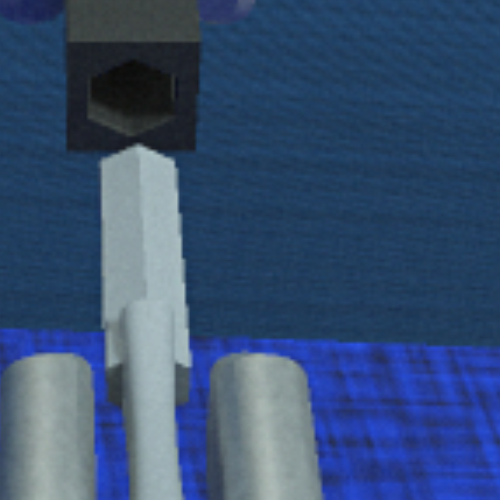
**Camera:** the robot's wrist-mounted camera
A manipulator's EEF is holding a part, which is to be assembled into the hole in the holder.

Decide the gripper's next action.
It's lined up and straight, so push it straight in.
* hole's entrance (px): (132, 98)
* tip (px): (137, 175)
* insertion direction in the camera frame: [-0.01, -0.55, 0.83]
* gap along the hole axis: 8 mm
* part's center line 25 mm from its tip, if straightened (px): (153, 481)
